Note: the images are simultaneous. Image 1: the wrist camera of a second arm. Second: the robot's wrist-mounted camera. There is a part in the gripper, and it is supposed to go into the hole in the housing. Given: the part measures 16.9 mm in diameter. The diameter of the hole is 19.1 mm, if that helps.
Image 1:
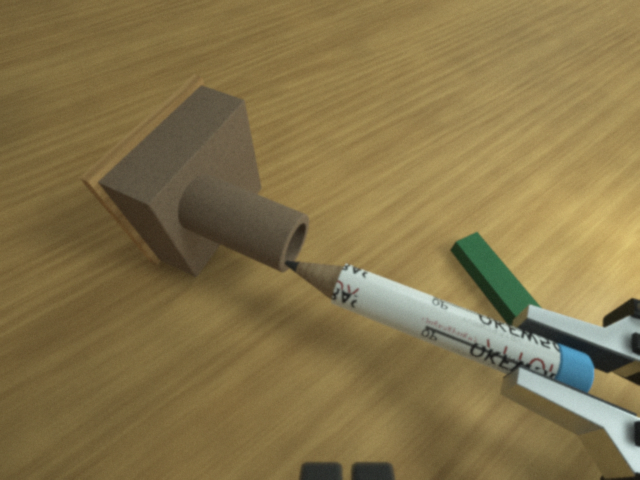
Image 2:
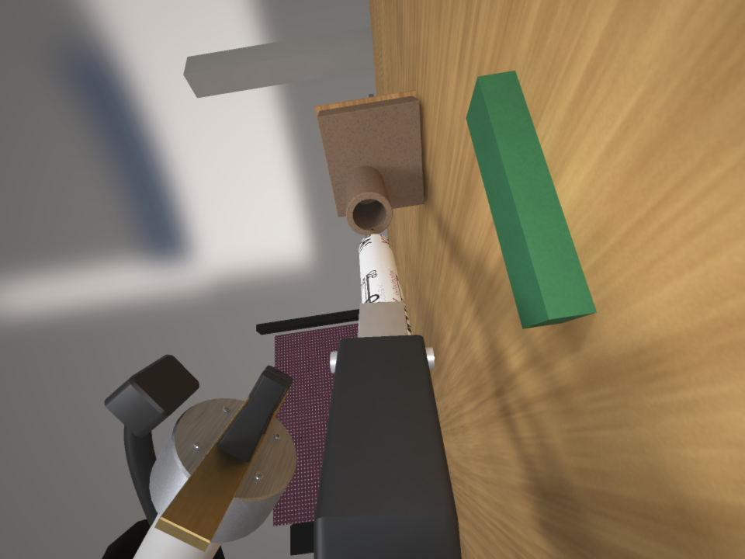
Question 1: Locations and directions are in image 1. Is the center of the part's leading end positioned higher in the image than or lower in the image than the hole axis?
Lower
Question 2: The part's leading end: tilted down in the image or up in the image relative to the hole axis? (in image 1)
Down
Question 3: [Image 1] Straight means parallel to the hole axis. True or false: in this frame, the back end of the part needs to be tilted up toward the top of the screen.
False
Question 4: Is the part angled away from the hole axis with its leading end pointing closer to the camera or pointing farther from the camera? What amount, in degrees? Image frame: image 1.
1.0° closer
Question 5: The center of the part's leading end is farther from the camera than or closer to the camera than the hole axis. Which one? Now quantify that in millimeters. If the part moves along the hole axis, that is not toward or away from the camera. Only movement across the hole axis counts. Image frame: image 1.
3.7 mm closer
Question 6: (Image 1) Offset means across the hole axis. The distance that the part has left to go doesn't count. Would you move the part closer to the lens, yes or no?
No
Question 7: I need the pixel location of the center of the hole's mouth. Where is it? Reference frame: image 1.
(295, 243)
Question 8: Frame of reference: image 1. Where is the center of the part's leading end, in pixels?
(285, 262)
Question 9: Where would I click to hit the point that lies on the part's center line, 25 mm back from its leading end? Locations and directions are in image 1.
(342, 284)
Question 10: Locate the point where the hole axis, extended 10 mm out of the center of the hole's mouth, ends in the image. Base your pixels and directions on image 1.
(316, 253)
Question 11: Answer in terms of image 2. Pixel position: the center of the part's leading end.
(372, 230)
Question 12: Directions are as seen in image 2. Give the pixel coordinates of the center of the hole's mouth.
(369, 215)
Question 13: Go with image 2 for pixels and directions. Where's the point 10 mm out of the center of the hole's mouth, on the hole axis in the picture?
(370, 222)
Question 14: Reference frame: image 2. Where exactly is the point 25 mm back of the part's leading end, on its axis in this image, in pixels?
(375, 250)
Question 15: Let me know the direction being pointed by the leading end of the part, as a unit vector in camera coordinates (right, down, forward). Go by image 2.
[-0.06, -0.54, 0.84]
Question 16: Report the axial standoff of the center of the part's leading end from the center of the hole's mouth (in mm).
0.2
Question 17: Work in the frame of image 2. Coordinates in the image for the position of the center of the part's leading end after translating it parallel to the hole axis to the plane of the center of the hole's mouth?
(372, 230)
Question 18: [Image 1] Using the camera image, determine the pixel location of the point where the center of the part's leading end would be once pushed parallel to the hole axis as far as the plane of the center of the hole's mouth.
(284, 262)
